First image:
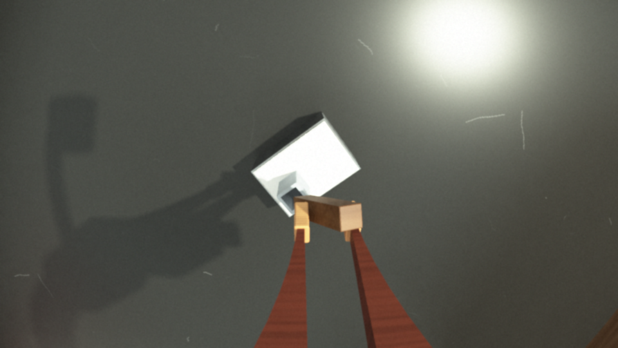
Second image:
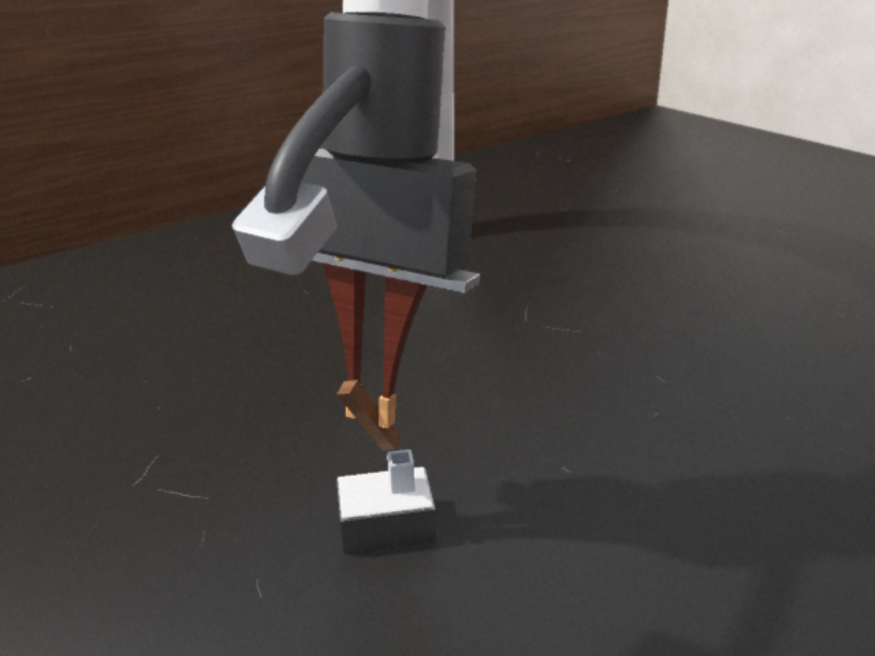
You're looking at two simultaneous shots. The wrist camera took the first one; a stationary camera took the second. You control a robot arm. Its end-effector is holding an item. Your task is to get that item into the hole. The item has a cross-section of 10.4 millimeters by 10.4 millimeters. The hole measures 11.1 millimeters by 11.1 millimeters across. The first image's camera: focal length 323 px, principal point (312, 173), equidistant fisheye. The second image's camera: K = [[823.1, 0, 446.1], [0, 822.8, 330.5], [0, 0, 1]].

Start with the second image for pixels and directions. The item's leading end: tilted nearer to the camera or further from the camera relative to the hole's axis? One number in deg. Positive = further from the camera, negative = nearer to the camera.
5
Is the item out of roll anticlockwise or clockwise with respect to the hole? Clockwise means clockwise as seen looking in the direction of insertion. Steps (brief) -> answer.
Across its leading end, its midline runs from (388, 450) to (395, 436)
Matched to the hole, that would run from (393, 448) to (391, 438)
So it's rolled about 36° clockwise
=> Clockwise
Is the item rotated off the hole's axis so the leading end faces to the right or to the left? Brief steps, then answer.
Leading end at (392, 443)
50 mm back along its center line: (348, 389)
If it were straight, that would be at (388, 374)
The difference has a component of 40.7 px to the left
At about 1.72 px/mm, that's 40.7 / 1.72 = 23.7 mm
Its tail end leans asin(23.7 / 50) = 28° that way, so its leading end points to the right
=> Right
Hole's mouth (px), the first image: (293, 199)
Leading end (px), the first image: (302, 205)
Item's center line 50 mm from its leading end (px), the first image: (349, 216)
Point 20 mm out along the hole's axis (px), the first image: (293, 215)
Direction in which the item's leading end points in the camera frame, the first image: [-0.41, -0.01, 0.91]
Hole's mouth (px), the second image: (400, 457)
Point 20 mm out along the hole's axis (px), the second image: (399, 431)
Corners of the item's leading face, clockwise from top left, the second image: (389, 437), (401, 436), (395, 449), (382, 450)
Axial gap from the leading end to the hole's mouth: 9.9 mm
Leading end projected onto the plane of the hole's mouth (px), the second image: (392, 456)
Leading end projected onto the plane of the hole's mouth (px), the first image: (302, 197)
